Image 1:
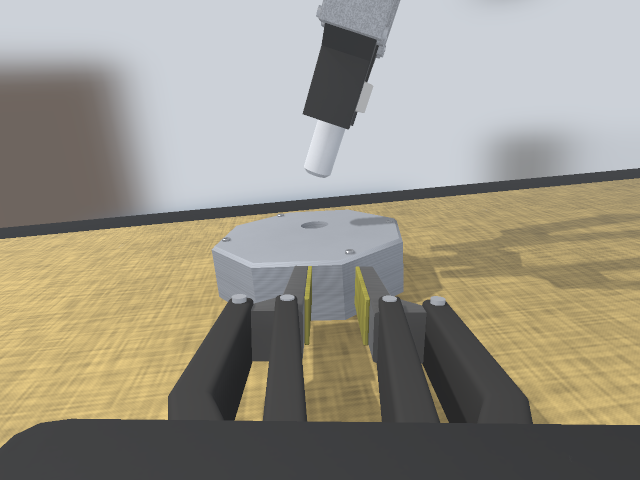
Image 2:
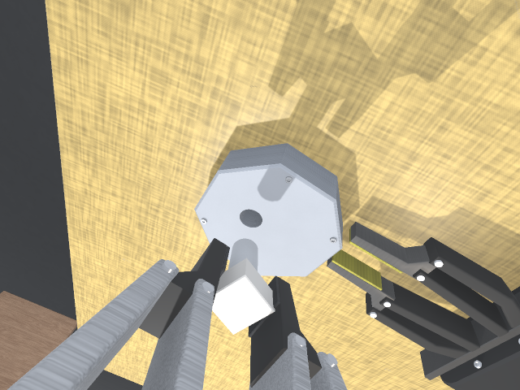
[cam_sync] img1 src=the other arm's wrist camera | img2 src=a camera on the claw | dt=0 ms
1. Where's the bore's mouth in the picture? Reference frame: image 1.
(314, 224)
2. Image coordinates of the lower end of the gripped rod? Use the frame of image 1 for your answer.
(316, 174)
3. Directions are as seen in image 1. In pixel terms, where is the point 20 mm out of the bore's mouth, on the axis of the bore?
(311, 190)
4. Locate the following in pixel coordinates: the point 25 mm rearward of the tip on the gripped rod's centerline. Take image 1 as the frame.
(330, 129)
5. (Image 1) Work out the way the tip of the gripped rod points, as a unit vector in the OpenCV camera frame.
[-0.30, 0.90, 0.33]
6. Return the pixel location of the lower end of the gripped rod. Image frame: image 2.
(245, 248)
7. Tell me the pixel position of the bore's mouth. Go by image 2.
(250, 218)
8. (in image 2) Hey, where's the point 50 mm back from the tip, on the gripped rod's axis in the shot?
(239, 303)
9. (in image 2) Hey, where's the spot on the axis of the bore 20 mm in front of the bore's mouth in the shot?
(243, 239)
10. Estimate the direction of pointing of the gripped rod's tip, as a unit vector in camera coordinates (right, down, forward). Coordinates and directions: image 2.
[0.02, -0.32, 0.95]
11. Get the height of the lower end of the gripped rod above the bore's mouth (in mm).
29.1 mm
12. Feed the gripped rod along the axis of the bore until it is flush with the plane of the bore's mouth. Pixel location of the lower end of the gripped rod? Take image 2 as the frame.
(256, 217)
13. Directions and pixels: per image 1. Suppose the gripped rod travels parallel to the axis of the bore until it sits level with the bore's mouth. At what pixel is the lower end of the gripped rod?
(320, 225)
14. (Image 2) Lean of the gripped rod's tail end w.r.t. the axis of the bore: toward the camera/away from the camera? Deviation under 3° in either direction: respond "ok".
Toward
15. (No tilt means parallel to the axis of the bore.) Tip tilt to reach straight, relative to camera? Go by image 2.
21° toward the camera.
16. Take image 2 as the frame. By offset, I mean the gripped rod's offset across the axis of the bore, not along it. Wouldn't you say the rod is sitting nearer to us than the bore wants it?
Yes
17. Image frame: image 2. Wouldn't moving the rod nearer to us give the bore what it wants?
No
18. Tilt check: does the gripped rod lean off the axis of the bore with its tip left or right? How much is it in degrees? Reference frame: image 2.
Left, 6°
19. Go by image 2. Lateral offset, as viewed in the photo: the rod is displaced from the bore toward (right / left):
Right
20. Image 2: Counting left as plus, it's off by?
-3.2 mm
